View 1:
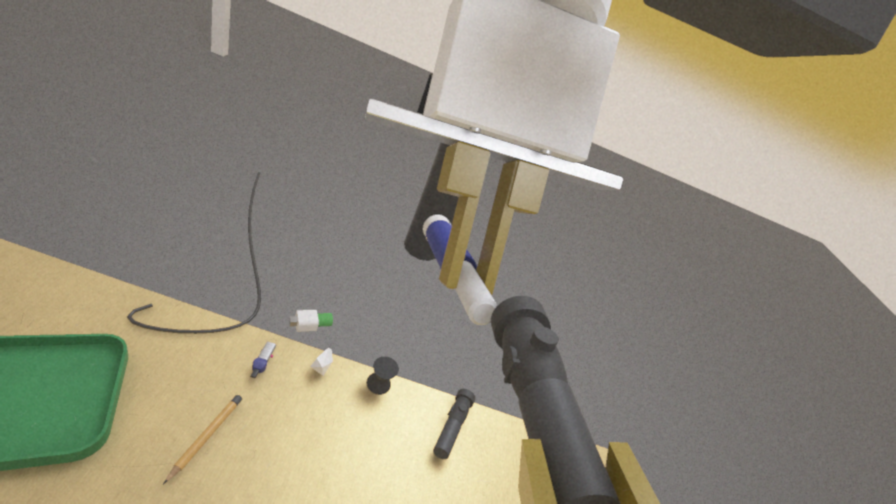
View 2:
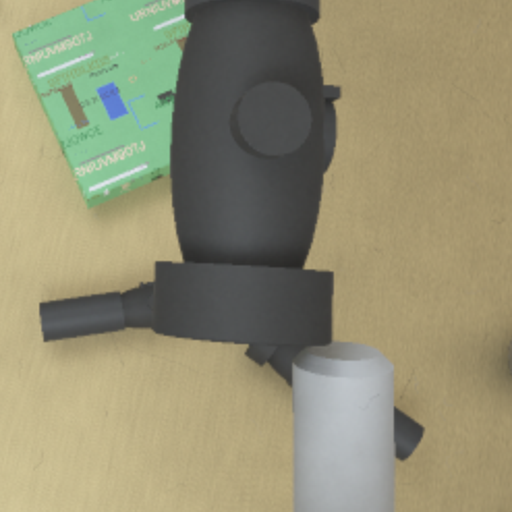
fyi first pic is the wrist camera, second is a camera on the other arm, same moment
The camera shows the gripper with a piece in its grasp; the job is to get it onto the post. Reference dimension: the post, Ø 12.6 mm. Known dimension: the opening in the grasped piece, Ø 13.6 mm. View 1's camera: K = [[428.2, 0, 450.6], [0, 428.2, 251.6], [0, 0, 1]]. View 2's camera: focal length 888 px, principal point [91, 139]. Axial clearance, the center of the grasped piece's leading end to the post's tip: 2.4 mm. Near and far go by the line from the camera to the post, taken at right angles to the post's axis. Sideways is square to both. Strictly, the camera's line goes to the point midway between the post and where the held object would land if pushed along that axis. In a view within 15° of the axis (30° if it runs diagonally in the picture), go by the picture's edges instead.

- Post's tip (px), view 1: [484, 313]
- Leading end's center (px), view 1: [517, 317]
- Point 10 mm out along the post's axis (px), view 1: [491, 326]
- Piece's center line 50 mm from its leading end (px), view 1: [552, 419]
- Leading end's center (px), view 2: [240, 337]
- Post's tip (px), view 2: [342, 350]
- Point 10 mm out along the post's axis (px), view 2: [342, 273]
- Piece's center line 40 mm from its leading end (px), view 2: [250, 30]
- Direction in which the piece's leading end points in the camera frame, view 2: [-0.06, 0.99, -0.14]
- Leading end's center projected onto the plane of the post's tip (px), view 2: [240, 356]
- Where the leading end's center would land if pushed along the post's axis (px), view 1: [515, 314]
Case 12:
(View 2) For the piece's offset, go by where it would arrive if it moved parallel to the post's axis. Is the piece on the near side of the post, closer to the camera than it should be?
Yes
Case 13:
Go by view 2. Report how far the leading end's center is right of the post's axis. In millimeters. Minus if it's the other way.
-12.7
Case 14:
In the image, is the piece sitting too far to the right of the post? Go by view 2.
No
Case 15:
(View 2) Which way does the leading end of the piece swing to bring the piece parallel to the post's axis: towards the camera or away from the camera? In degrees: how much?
Away, 10 deg
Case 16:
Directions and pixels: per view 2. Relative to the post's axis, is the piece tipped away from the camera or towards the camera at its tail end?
Away
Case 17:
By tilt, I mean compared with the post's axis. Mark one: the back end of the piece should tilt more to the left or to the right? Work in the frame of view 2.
left
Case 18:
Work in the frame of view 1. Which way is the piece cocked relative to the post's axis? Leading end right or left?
Right
